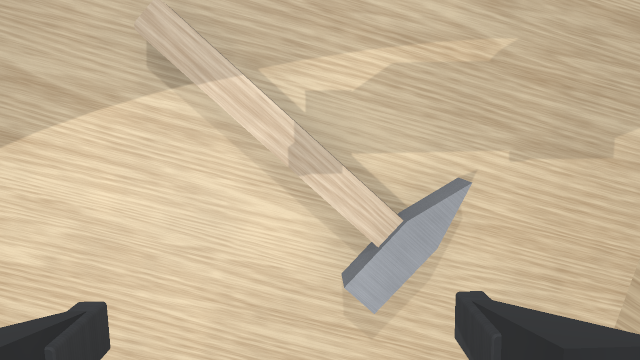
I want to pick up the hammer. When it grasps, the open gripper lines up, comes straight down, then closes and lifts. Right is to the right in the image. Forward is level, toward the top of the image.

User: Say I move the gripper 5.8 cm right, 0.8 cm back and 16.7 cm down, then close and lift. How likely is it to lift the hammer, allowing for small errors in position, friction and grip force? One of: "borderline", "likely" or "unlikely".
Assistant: borderline
